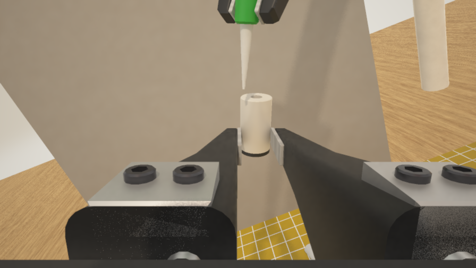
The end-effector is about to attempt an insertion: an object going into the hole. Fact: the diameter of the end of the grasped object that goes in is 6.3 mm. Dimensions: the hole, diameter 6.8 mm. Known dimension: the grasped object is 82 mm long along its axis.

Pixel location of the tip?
(243, 89)
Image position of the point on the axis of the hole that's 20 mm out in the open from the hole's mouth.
(257, 60)
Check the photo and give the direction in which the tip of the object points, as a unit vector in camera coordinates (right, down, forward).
[-0.04, 0.92, 0.38]
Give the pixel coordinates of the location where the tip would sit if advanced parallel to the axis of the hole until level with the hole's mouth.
(243, 104)
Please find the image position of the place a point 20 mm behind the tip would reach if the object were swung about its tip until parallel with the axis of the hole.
(244, 47)
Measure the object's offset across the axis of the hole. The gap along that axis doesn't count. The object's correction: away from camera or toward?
Away from the camera.
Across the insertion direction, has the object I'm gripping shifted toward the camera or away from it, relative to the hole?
It has shifted toward the camera.
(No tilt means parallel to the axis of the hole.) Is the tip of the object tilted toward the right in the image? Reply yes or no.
no
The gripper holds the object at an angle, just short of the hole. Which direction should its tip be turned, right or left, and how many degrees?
Right, 2 degrees
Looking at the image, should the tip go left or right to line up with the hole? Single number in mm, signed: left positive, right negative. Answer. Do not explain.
-7
